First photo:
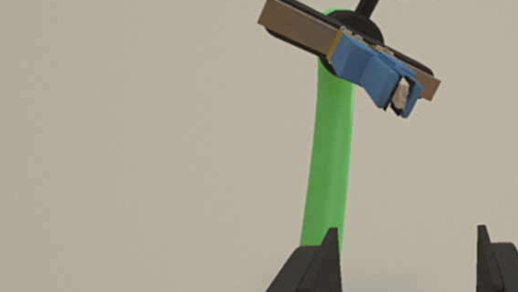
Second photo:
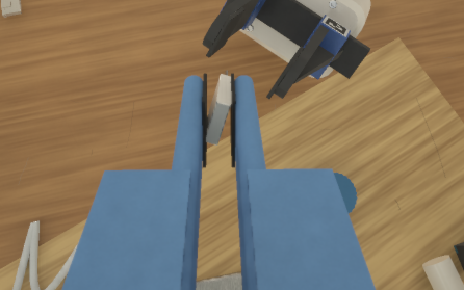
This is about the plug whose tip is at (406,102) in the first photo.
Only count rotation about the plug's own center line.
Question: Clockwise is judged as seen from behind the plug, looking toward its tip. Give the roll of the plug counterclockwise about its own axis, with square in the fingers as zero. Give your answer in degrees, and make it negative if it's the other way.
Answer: -17
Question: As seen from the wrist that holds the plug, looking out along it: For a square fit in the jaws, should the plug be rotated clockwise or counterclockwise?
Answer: counterclockwise
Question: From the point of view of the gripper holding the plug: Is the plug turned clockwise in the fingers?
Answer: yes
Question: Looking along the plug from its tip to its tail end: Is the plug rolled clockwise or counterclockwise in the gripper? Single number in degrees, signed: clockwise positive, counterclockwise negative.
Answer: -17
